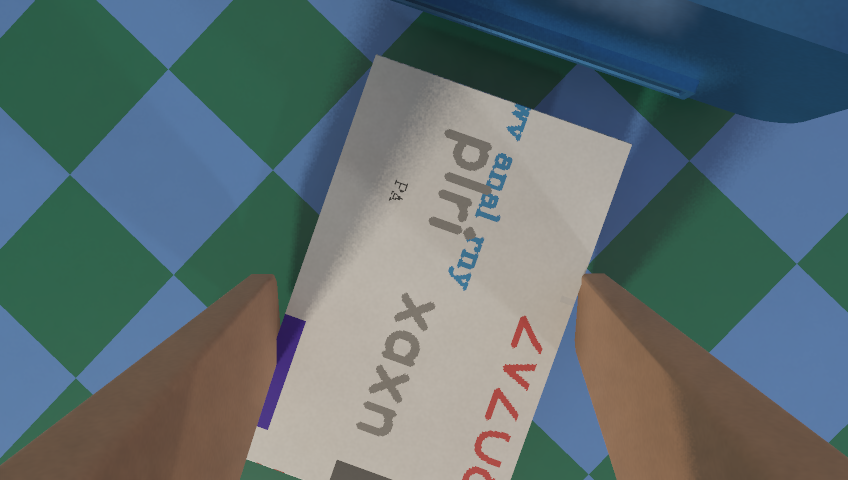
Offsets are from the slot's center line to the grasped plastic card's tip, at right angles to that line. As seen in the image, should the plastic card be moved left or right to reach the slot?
Right
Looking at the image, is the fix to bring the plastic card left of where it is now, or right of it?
The fix is to bring it right.
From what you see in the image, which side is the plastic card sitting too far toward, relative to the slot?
The left
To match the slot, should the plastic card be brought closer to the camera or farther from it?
Closer
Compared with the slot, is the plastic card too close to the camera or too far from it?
Too far
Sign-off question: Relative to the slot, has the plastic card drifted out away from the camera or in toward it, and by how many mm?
Out away from the camera, 9.1 mm
